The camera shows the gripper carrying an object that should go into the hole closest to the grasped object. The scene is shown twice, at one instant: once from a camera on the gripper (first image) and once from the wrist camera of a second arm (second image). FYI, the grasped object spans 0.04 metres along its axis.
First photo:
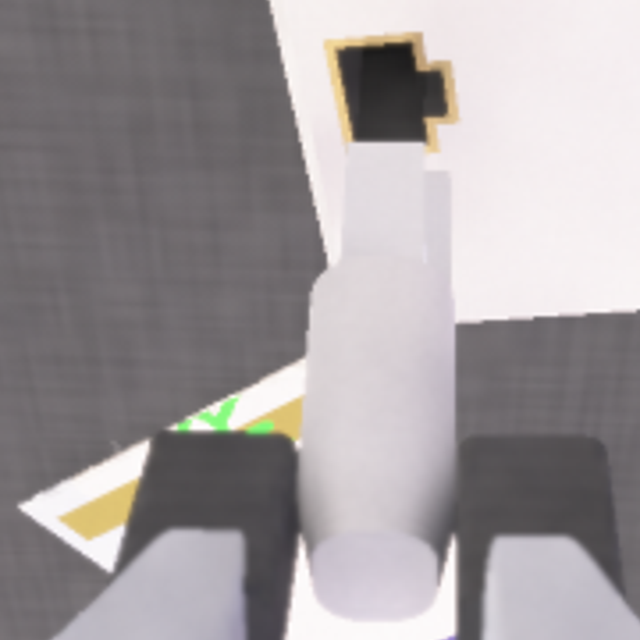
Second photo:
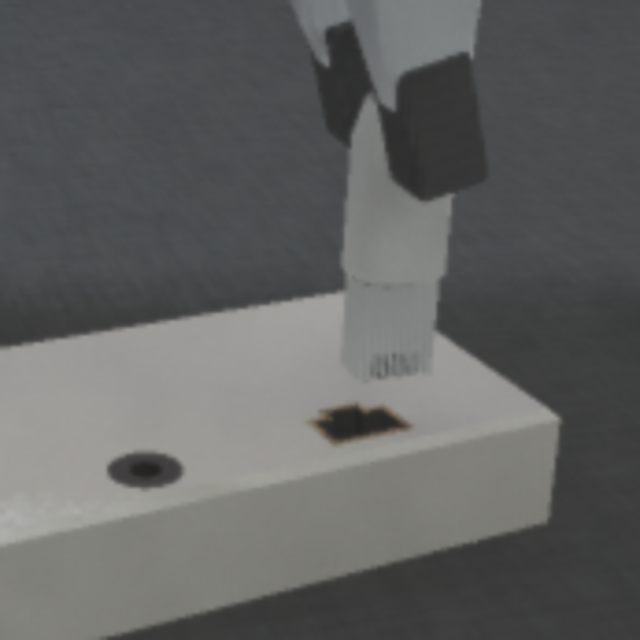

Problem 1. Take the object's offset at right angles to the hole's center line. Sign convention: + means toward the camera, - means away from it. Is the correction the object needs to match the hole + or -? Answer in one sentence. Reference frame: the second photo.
The correction is +.
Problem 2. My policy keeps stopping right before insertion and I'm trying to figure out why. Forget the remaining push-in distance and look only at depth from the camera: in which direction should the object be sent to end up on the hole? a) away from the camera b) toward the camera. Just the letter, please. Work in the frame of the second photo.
b
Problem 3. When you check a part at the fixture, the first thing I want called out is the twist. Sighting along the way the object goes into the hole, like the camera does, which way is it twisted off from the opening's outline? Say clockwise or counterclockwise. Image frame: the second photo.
clockwise
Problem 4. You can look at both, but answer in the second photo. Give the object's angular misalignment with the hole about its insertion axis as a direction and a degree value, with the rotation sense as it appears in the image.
clockwise 7 deg
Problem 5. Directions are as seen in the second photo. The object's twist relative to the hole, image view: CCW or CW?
CW
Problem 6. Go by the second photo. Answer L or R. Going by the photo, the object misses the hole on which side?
R
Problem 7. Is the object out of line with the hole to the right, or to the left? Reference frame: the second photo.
right
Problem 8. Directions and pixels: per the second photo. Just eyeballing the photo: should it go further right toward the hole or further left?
It should go further left.
